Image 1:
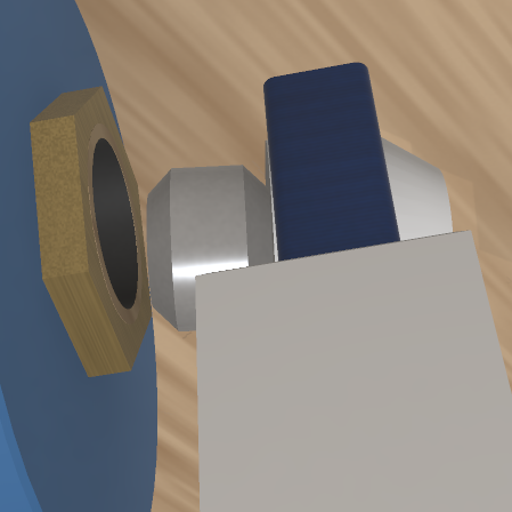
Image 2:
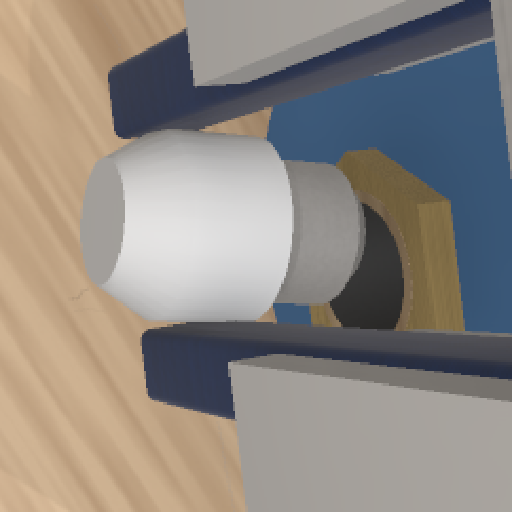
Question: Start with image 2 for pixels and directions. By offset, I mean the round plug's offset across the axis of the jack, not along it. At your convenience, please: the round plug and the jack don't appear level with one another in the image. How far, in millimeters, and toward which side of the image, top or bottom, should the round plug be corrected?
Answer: Toward the bottom, 5.6 mm
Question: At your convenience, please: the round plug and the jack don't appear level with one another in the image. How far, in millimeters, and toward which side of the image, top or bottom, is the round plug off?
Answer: Toward the top, 5.6 mm
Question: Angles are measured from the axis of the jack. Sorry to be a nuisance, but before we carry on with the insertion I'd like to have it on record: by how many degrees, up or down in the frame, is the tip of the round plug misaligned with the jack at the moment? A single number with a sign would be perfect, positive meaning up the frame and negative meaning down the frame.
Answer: -9.5°
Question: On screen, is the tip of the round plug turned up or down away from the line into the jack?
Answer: down
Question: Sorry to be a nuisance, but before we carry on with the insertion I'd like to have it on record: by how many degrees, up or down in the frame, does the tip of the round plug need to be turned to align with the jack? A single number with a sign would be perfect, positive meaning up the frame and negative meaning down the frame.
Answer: +9.5°
